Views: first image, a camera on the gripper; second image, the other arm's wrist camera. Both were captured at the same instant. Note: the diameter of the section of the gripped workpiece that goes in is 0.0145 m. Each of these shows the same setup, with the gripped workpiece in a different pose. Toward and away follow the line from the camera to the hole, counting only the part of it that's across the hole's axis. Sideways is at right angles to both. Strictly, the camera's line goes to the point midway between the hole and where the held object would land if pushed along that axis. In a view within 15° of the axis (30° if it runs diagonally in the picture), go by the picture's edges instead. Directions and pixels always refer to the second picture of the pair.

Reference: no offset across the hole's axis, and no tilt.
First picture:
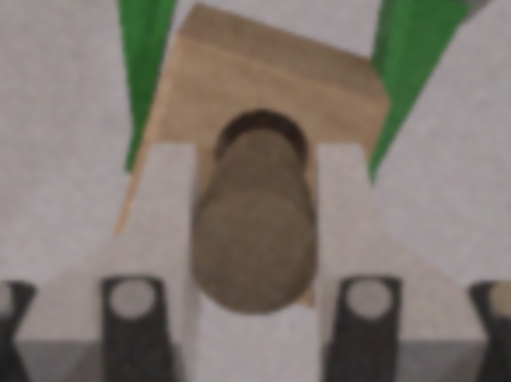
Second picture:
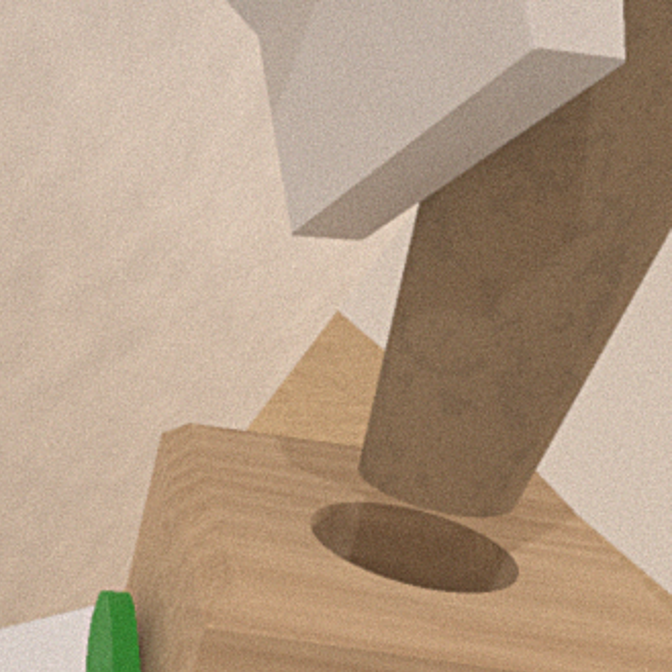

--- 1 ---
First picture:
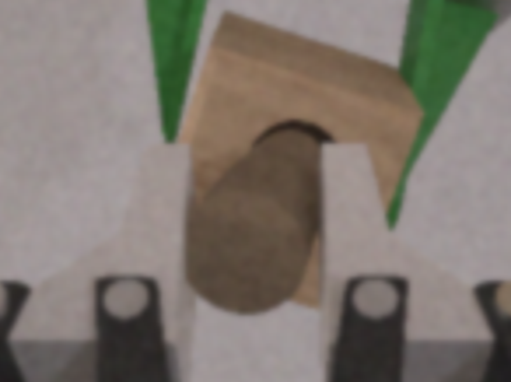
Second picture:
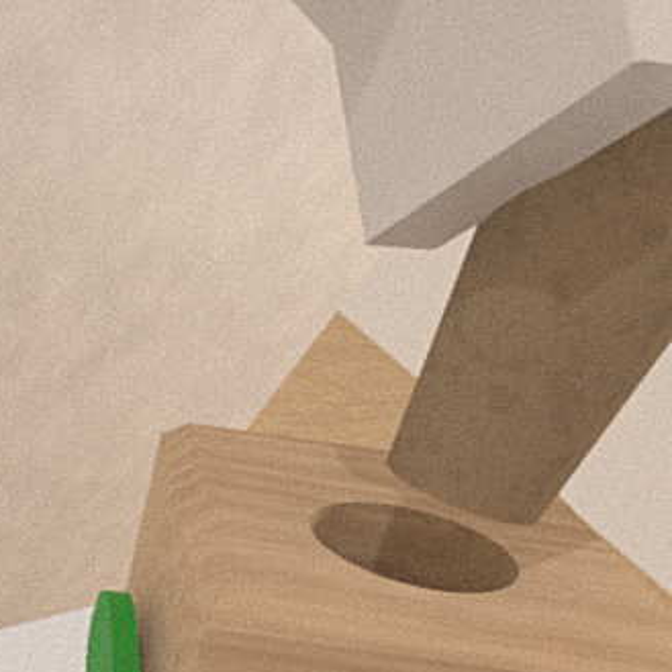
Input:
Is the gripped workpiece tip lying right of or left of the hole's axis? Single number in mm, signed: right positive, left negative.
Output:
2
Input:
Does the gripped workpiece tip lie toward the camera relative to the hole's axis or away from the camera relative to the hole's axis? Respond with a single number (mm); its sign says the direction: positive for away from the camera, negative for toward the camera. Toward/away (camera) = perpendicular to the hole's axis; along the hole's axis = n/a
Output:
-1
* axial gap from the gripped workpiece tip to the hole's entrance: 5 mm

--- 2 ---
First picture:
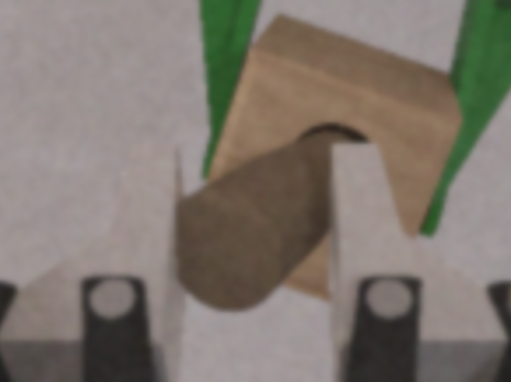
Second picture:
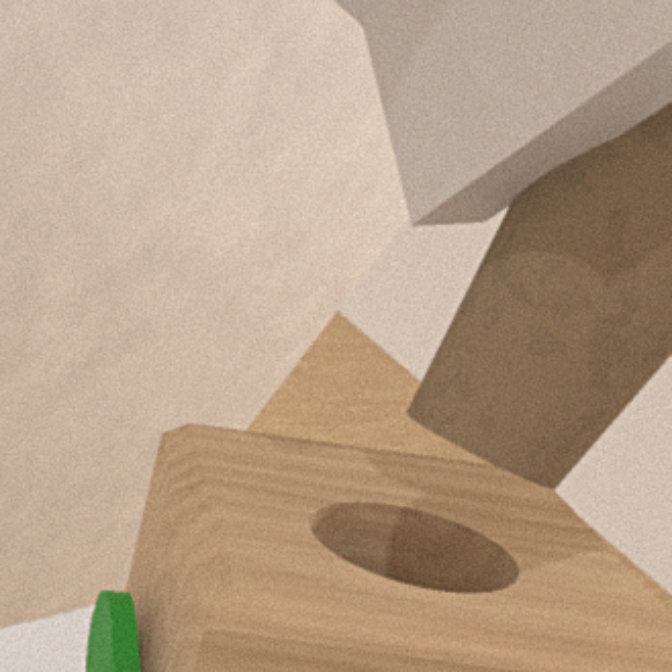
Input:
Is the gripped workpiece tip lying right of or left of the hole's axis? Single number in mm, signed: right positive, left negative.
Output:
2
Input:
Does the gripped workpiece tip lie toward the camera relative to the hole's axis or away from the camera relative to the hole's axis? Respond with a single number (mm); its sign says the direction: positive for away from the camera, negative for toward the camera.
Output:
-2
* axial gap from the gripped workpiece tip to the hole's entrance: 8 mm
